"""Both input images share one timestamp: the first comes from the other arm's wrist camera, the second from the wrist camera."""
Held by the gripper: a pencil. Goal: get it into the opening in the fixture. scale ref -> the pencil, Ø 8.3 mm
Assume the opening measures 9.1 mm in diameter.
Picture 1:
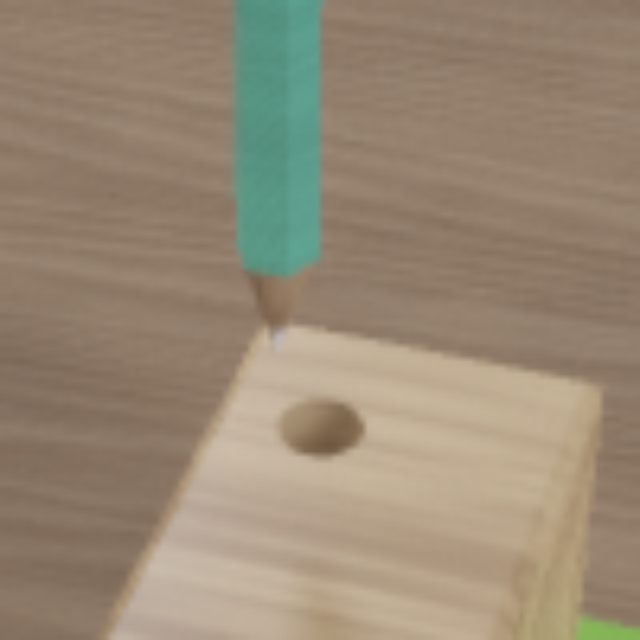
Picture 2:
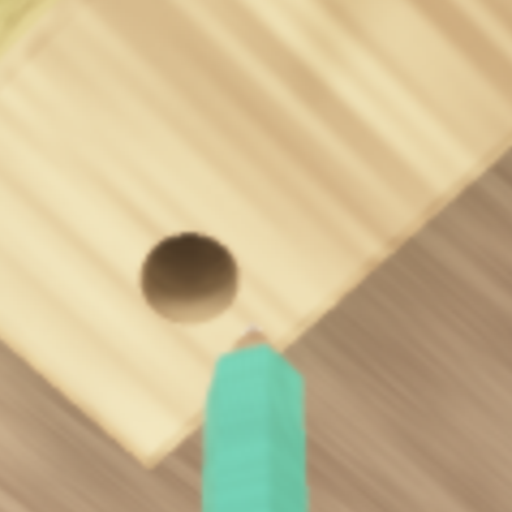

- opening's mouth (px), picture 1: (320, 427)
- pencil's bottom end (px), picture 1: (277, 346)

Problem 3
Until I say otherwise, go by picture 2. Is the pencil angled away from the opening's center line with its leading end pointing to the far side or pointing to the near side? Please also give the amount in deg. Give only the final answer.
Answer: 0°

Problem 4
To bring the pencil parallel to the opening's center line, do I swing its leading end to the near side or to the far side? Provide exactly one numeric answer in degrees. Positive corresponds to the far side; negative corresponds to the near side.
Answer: 0
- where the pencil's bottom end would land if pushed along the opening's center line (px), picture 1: (277, 452)
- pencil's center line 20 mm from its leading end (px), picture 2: (253, 434)
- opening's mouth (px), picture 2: (189, 279)
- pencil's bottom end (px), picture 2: (253, 328)
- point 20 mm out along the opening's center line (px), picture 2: (185, 375)

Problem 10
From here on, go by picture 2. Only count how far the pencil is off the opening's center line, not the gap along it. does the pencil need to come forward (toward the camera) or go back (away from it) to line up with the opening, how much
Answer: back, 1.5 mm

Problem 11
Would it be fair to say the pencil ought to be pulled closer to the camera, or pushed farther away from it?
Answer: pushed

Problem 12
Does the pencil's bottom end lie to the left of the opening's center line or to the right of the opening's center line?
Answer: right

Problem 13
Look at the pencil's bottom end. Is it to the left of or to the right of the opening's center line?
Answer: right
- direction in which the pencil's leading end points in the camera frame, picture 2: [0.01, -0.51, 0.86]
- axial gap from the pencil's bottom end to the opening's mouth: 13.6 mm
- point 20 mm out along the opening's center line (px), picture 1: (322, 270)
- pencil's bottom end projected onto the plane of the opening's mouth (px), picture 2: (252, 265)

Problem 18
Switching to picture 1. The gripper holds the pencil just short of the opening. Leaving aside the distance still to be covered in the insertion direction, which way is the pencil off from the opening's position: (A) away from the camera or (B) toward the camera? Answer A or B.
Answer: B

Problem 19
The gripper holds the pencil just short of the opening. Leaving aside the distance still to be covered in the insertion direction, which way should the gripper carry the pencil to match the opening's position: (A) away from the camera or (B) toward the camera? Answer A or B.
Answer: A
